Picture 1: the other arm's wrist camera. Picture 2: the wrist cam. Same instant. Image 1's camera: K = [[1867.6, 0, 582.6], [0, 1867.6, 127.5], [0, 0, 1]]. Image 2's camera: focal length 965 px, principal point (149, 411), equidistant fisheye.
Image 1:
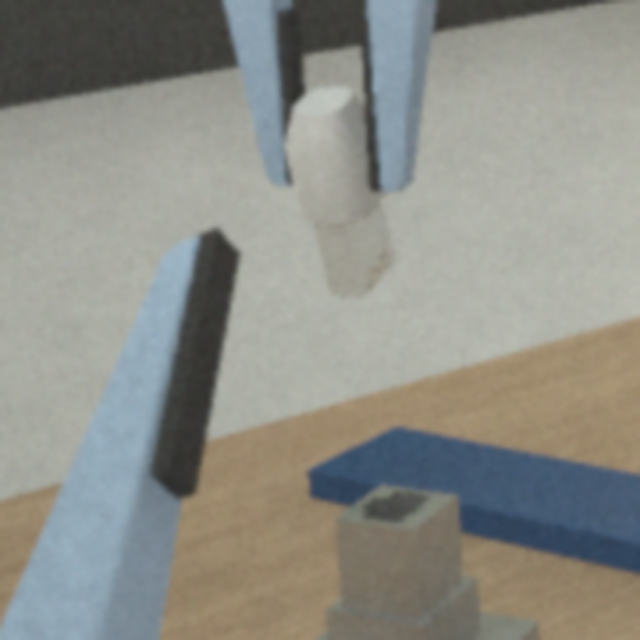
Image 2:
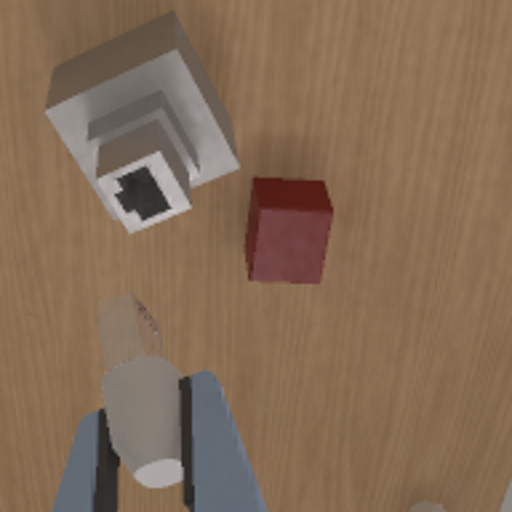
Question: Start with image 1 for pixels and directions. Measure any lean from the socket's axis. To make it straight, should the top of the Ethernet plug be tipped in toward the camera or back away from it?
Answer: It should be tipped 17 degrees back away from the camera.
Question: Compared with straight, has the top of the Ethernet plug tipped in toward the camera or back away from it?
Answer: It has tipped 17 degrees in toward the camera.
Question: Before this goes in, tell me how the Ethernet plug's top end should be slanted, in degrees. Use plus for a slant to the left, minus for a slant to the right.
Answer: -8°
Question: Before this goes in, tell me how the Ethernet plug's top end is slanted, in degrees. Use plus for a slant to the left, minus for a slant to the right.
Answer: +8°
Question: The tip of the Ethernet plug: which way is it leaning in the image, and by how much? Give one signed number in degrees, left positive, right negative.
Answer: -8°
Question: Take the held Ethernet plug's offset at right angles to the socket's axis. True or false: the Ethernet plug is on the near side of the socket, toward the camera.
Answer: False
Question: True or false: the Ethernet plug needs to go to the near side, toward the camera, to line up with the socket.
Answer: True
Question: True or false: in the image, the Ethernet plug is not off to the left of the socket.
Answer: False
